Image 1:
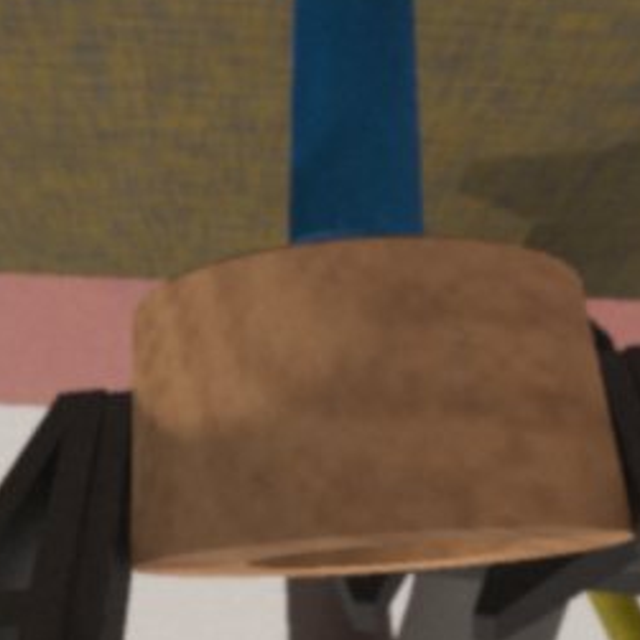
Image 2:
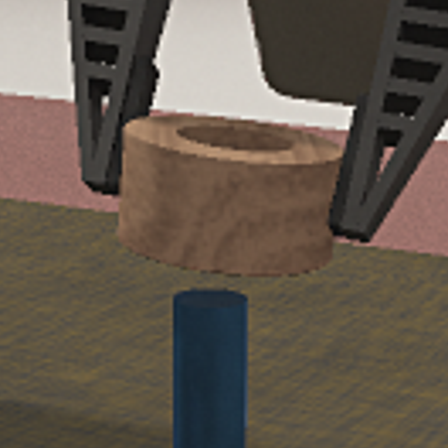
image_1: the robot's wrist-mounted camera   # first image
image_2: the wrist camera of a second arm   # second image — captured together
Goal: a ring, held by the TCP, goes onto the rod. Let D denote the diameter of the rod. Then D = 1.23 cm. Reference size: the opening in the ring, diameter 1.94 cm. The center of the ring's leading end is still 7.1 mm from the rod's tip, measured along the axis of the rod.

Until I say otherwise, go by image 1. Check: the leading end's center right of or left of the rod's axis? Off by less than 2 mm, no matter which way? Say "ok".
ok

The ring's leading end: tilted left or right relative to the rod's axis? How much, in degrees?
Left, 5.1°

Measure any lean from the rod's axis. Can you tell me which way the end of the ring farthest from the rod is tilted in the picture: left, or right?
Right

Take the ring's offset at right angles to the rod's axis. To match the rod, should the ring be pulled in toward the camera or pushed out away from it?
Pushed out

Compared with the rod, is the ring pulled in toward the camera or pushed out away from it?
Pulled in

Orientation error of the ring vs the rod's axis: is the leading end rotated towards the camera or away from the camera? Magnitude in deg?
Away, 0.4°

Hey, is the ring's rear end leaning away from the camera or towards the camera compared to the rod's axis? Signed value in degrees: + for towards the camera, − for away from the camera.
0.4

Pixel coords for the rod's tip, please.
(356, 250)

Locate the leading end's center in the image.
(354, 308)

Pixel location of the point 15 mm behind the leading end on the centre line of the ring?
(374, 510)

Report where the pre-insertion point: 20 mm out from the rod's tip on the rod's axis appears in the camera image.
(358, 492)

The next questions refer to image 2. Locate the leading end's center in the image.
(225, 246)

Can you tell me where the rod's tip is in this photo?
(210, 298)

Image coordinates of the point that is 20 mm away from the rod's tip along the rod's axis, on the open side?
(210, 175)

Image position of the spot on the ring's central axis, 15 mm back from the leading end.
(233, 156)

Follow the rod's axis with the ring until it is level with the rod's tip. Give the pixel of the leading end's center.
(225, 287)

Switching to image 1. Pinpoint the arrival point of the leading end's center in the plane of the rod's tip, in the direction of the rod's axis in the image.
(353, 224)

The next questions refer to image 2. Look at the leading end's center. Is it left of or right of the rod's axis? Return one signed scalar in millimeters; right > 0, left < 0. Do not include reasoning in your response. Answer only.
2.5

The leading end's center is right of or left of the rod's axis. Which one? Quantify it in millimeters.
Right, 2.5 mm

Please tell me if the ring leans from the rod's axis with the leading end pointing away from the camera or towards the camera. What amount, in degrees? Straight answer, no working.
Away, 1.4°
